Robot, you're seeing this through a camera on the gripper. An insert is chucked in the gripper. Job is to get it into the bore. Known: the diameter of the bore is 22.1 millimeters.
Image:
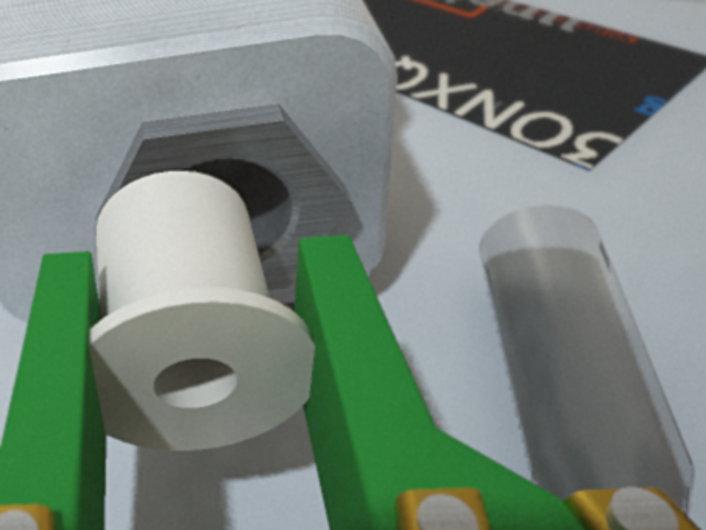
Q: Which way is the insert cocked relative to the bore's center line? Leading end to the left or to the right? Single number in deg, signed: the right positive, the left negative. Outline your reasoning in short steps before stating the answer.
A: Leading end at (172,229)
20 mm back along its center line: (188,342)
If it were straight, that would be at (182,339)
The difference has a component of 5.6 px to the right
At about 8.08 px/mm, that's 5.6 / 8.08 = 0.7 mm
Its tail end leans asin(0.7 / 20) = 2° that way, so its leading end points to the left
=> -2

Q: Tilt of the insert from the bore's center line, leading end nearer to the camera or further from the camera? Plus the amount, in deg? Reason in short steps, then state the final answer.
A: If it were straight, the insert would be seen about 43° from end-on
It's seen about 45° from end-on
Its tail end leans 45 - 43 = 2° further from the camera, so its leading end points nearer to the camera
=> Nearer, 2°

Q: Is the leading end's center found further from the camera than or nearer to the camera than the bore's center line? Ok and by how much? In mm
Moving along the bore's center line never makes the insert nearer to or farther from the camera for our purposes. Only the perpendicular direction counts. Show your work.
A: Leading end at (172,229), bore at (221,219)
Gap along the axis ≈ 7.7 mm
Pushed straight in, it lands at (168,195)
Its miss has a component of 31.0 px nearer to the camera
Scale that way ≈ 4.9 px/mm
Offset = 31.0 / 4.9 = 6.3 mm
=> Nearer, 6.3 mm
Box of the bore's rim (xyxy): [150, 163, 292, 269]
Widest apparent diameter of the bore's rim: 143 px
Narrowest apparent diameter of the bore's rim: 104 px
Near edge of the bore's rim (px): (215,164)
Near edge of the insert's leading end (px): (162,172)
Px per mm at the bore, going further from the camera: 4.8
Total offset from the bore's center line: 9.8 mm
